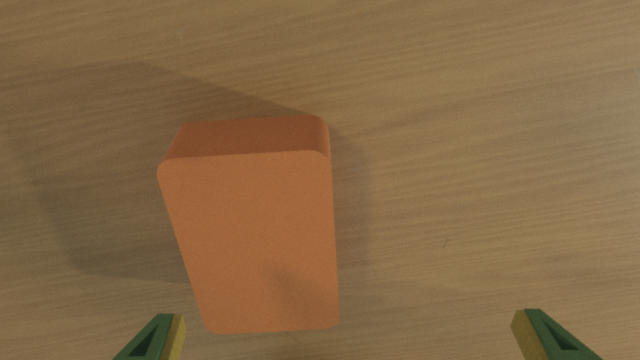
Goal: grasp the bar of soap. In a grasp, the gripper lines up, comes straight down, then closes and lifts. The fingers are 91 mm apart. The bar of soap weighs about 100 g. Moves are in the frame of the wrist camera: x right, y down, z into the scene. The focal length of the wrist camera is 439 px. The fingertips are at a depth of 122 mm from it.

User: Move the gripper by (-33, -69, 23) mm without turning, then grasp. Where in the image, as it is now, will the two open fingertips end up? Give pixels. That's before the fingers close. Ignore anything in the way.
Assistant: (104, 88) and (381, 87)

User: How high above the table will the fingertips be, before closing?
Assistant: 9 mm

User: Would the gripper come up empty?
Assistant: Yes
